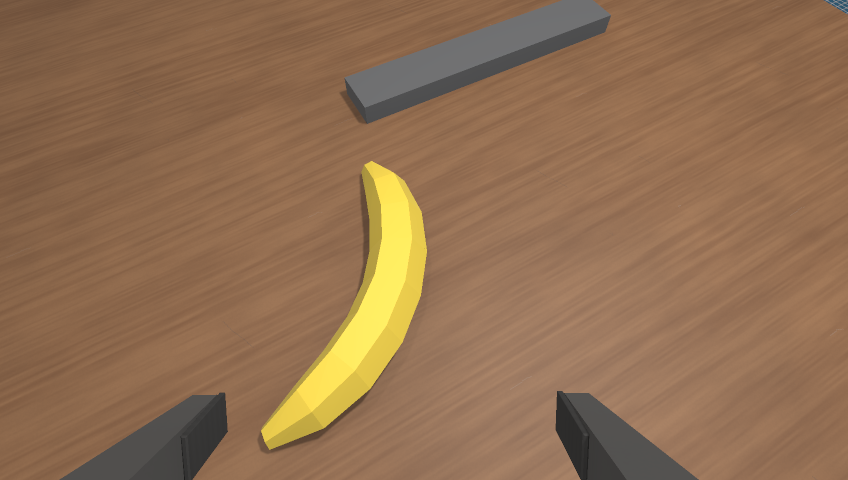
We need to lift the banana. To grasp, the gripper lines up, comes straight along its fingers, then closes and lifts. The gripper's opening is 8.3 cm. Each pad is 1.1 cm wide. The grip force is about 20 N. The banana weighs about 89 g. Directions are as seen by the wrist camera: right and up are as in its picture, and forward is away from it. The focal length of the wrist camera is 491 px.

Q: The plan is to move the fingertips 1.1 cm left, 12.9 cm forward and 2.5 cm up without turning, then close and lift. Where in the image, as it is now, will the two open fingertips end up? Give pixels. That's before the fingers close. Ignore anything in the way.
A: [306, 275] and [467, 275]

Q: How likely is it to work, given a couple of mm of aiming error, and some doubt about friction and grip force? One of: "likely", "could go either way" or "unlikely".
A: could go either way
